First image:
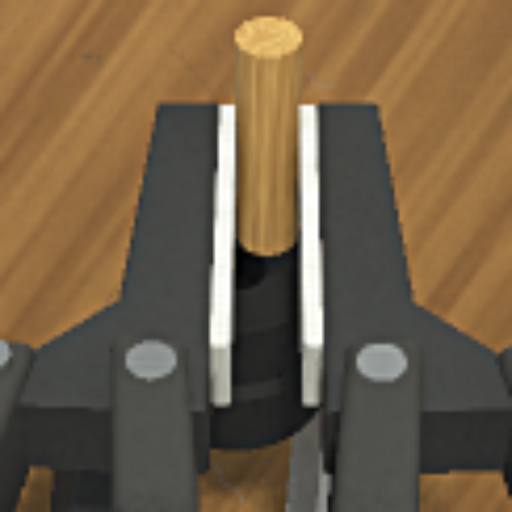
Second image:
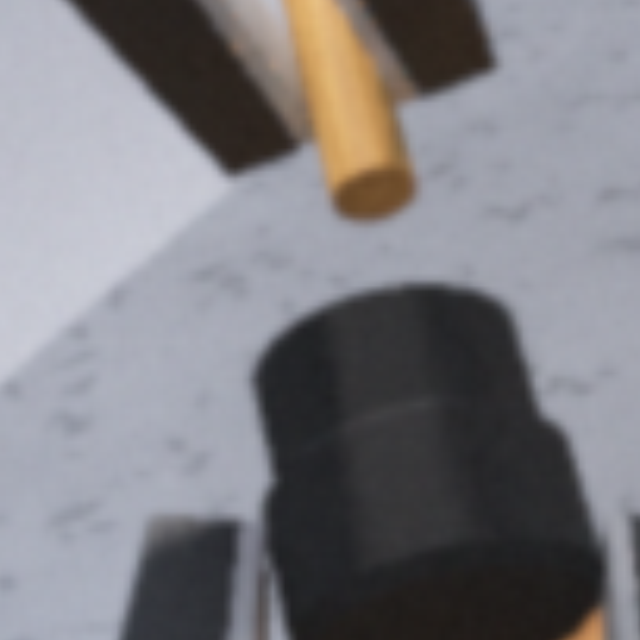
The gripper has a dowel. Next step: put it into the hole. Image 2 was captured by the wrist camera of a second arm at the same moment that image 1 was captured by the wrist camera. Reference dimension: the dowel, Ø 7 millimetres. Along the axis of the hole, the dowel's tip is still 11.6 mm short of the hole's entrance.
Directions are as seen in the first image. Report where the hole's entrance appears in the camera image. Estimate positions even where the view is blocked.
(236, 268)

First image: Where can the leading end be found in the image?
(267, 234)

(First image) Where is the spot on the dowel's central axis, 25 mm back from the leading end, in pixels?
(268, 67)

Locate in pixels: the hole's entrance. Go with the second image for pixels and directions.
(385, 359)

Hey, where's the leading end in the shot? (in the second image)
(374, 194)

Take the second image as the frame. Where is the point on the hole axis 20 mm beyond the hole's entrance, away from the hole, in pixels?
(336, 157)

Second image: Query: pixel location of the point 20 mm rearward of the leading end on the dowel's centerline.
(327, 11)

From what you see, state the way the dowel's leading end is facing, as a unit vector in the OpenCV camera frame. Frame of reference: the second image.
[0.25, 0.75, -0.62]

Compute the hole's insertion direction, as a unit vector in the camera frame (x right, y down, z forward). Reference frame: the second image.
[0.24, 0.78, -0.58]

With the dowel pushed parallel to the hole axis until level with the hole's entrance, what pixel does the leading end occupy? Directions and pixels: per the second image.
(405, 316)

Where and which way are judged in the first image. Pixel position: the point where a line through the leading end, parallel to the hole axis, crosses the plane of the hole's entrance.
(265, 298)

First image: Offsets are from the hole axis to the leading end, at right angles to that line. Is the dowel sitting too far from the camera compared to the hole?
No

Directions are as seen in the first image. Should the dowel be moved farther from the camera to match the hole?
Yes

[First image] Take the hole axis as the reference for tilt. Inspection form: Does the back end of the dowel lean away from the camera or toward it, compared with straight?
The back end leans 2° away from the camera.

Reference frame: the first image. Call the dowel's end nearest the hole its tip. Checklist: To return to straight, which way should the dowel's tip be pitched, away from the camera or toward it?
The tip should be pitched 2° away from the camera.

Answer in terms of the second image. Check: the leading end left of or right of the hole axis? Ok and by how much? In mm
Right, 2.3 mm
